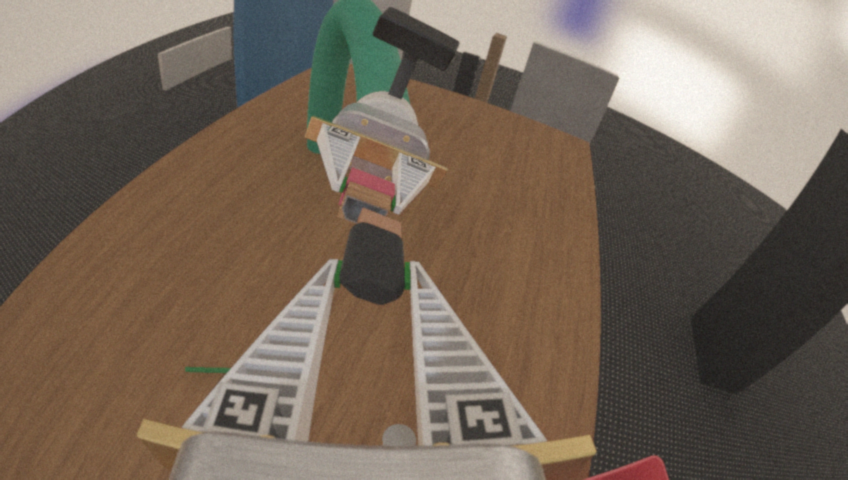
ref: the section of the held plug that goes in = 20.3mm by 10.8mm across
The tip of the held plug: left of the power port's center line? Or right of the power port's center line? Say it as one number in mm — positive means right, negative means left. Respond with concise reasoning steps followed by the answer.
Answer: Tip at (377, 224), power port at (363, 213)
Gap along the axis ≈ 6.6 mm
Pushed straight in, it lands at (378, 218)
Its miss has a component of 15.7 px right
Scale that way ≈ 1.97 px/mm
Offset = 15.7 / 1.97 = 8.0 mm
Answer: 8.0
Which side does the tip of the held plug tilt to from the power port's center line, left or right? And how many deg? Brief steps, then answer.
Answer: Tip at (377, 224)
50 mm back along its center line: (371, 284)
If it were straight, that would be at (371, 284)
The difference has a component of 0.0 px left
At about 2.64 px/mm, that's 0.0 / 2.64 = 0.0 mm
Its rear end leans asin(0.0 / 50) = 0° that way
Answer: 0°
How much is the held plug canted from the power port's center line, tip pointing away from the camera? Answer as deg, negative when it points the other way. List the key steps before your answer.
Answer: If it were straight, the held plug would be seen about 27° from end-on
It's seen about 27° from end-on
Its rear end leans 27 - 27 = 0°
Answer: 0
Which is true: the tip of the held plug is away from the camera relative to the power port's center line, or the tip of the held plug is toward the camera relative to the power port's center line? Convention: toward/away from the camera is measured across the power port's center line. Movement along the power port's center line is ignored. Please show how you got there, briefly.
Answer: Tip at (377, 224), power port at (363, 213)
Gap along the axis ≈ 6.6 mm
Pushed straight in, it lands at (378, 218)
Its miss has a component of 2.2 px away from the camera
Scale that way ≈ 1.77 px/mm
Offset = 2.2 / 1.77 = 1.2 mm
Answer: Away
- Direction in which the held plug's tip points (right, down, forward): [-0.06, -0.49, 0.87]
